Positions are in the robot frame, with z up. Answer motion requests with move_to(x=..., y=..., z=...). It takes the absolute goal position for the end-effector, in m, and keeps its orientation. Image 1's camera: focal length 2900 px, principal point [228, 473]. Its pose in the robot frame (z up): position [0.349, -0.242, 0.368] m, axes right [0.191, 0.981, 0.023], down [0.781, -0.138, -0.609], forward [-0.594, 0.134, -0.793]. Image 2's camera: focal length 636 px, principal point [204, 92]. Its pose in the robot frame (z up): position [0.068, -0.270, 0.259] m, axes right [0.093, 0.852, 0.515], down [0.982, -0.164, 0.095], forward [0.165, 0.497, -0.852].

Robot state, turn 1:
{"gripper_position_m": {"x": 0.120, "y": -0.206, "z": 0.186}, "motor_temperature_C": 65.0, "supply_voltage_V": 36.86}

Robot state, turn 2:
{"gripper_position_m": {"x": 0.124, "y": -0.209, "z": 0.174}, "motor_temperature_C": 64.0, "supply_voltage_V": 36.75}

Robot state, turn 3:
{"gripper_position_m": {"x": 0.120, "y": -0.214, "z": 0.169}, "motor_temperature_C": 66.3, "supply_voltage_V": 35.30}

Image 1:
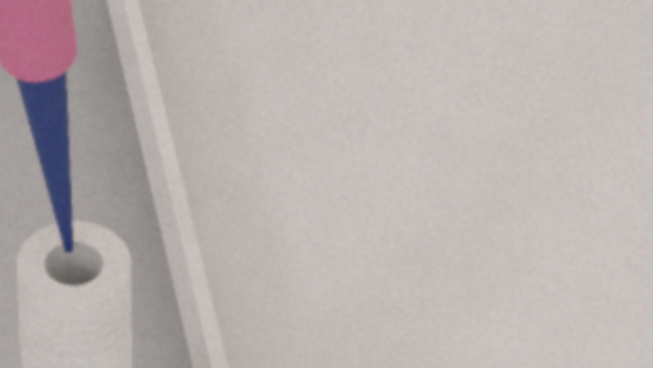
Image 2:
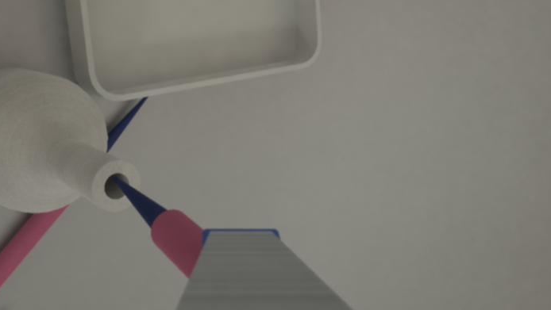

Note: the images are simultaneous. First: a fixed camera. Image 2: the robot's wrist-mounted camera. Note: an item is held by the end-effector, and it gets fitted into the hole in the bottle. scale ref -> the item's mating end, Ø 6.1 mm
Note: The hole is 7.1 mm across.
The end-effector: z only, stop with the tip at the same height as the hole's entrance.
move_to(x=0.120, y=-0.214, z=0.169)

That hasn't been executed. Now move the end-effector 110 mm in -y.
move_to(x=0.120, y=-0.324, z=0.169)

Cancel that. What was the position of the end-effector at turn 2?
{"x": 0.124, "y": -0.209, "z": 0.174}

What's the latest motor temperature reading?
66.3 C

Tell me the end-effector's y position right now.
-0.214
